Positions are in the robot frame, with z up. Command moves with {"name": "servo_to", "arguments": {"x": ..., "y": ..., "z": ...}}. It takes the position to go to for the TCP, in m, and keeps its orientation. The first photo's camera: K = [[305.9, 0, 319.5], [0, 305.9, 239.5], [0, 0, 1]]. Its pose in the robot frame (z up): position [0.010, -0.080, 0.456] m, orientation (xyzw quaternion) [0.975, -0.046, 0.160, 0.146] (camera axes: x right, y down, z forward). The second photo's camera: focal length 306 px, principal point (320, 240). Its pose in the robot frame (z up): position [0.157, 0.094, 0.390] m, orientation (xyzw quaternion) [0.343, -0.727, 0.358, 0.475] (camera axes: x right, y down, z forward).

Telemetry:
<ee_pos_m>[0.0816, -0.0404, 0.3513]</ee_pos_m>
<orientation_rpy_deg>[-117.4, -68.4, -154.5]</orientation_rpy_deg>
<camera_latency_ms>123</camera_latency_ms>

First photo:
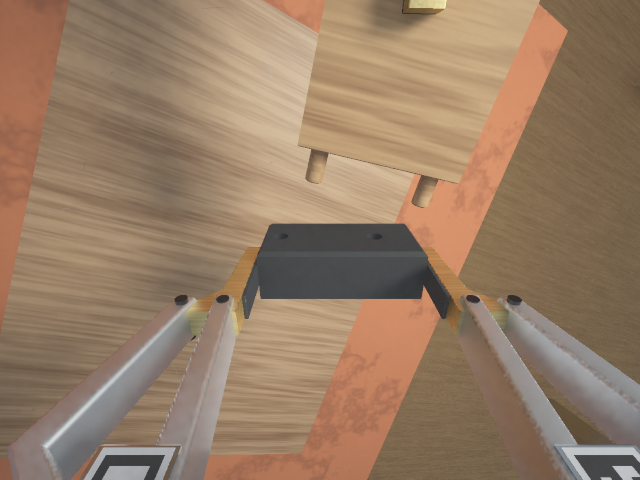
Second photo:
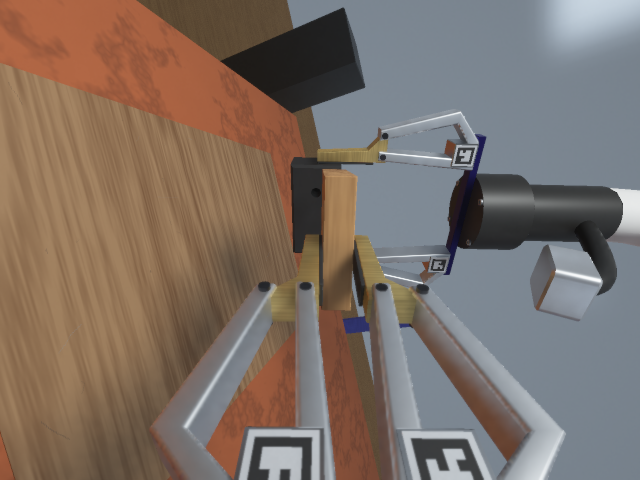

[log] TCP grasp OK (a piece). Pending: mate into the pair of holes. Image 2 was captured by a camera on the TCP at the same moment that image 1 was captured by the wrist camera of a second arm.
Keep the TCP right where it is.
{"name": "servo_to", "arguments": {"x": 0.0816, "y": -0.0404, "z": 0.3513}}
